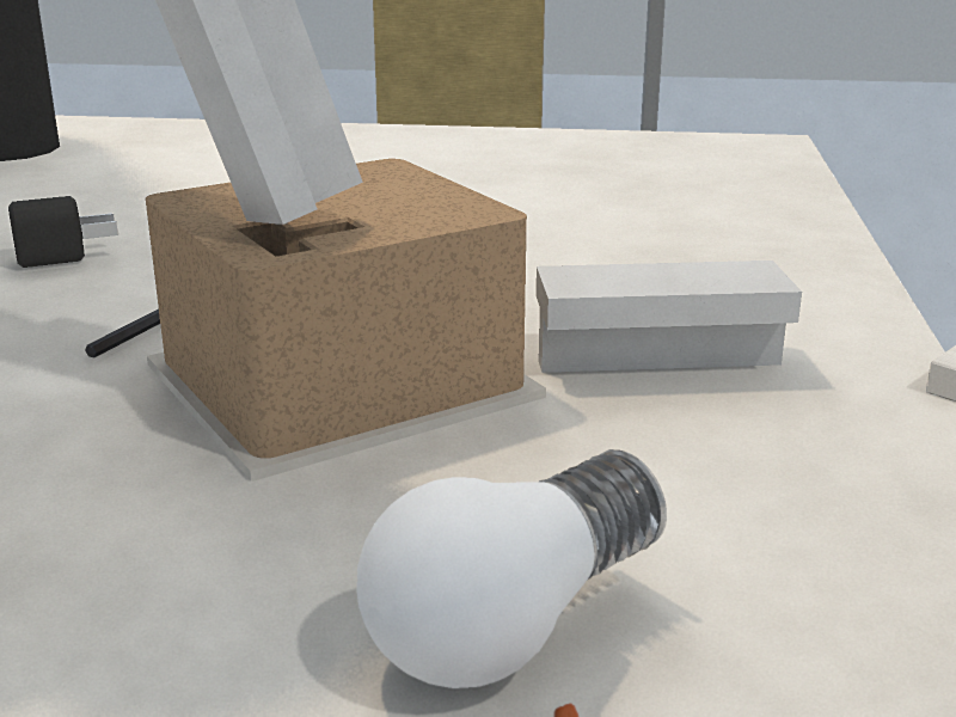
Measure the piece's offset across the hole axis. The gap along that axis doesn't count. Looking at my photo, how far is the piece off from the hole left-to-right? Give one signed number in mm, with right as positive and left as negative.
+2.1 mm

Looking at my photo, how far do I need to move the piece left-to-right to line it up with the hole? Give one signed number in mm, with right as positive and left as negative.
-2.1 mm

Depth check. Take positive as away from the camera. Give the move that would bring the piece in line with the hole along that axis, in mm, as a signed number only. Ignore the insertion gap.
-1.9

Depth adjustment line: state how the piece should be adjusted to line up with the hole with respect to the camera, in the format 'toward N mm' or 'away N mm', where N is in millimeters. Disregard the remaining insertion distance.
toward 1.9 mm

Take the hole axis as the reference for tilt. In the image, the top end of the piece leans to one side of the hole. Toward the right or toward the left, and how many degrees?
Toward the left, 18°

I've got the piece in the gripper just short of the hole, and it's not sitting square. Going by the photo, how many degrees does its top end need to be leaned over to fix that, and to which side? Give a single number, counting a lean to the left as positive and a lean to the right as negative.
-18°

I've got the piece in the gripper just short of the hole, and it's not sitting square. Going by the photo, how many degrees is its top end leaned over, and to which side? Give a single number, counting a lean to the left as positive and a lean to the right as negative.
18°

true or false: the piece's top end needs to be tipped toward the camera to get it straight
true

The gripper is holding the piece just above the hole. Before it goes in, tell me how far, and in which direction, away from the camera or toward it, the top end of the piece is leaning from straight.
7 degrees, away from the camera

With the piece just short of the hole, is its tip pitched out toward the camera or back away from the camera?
Out toward the camera
